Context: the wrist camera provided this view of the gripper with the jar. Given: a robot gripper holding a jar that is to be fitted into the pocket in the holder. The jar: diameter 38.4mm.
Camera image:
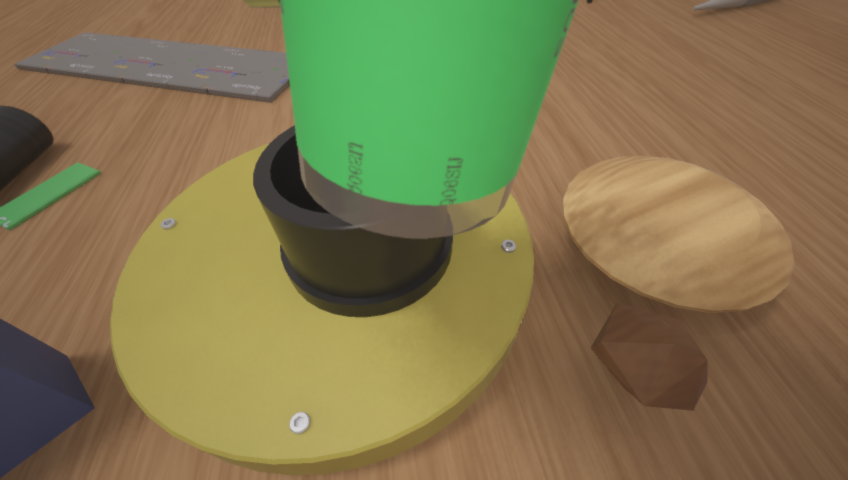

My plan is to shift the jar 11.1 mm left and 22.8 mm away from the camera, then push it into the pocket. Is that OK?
Not yet. Tilt the jar's top 9.5° left and 3.9° toward the camera, pivoting on its bottom. Then make that move, and slide it straight in.

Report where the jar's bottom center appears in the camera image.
(407, 175)

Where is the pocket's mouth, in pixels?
(352, 157)

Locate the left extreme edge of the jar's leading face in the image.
(313, 175)

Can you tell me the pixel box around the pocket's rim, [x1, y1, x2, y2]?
[270, 115, 431, 213]

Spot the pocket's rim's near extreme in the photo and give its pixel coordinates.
(356, 212)

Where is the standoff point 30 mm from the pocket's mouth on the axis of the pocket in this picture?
(324, 25)

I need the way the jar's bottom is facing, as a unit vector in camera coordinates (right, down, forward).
[-0.13, 0.72, 0.68]

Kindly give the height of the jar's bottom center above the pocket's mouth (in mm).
10.5 mm

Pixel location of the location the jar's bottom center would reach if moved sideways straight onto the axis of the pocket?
(344, 119)

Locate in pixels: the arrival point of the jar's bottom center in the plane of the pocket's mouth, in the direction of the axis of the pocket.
(410, 215)
